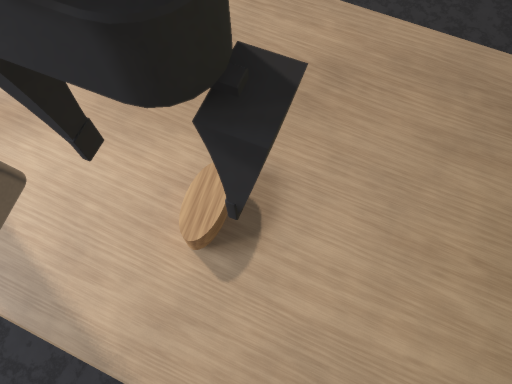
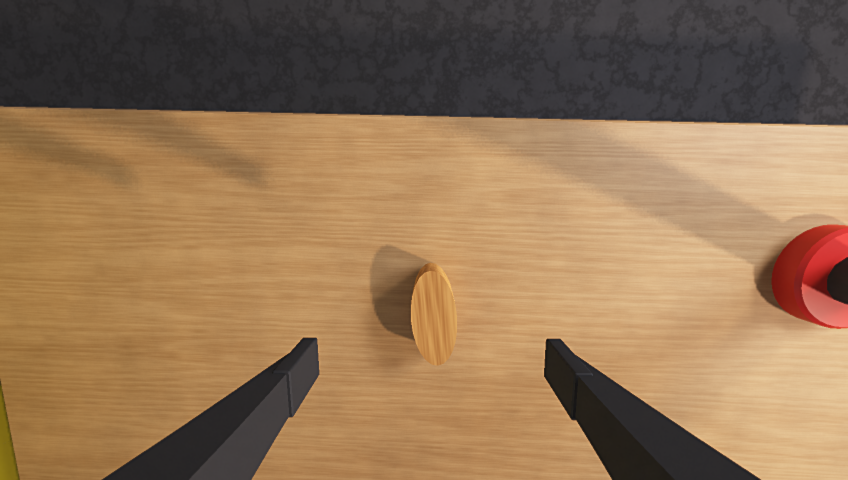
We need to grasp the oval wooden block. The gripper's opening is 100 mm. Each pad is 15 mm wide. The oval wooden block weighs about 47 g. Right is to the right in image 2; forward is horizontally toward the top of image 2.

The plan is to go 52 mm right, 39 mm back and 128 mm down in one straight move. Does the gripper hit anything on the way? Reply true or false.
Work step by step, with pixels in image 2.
Path of the gripper's tip: (430, 356) to (490, 321)
Height above the table: 148 mm to 20 mm
After 133 mm, a finger hits the oval wooden block at (428, 313).
Answer: true
